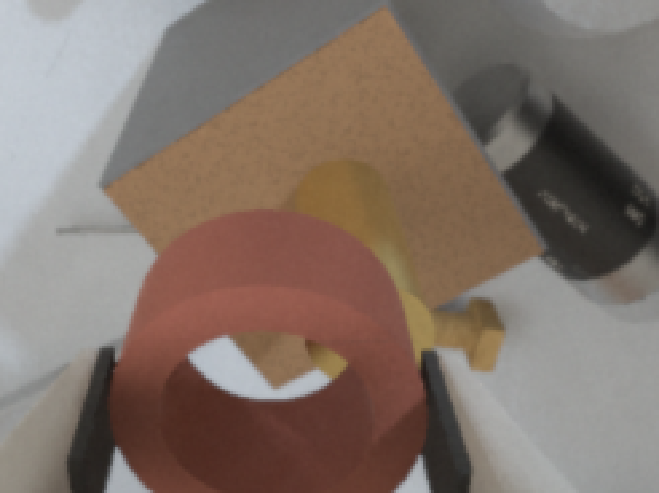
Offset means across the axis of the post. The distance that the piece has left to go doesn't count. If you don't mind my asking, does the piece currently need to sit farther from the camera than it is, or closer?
farther
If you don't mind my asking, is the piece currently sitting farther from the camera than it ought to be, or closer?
closer
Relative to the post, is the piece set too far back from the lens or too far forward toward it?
Too far forward toward the lens, 9.0 mm.
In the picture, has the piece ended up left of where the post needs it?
Yes
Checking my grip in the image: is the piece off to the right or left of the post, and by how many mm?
Left, 15.1 mm
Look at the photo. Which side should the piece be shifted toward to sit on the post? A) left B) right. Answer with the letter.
B
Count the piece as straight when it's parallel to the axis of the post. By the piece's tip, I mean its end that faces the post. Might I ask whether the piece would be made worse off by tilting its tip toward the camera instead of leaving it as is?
No
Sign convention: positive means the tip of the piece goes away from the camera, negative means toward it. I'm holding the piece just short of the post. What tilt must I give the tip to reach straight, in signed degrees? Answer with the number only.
-1.8
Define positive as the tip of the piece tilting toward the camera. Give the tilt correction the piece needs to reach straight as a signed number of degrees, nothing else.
1.8
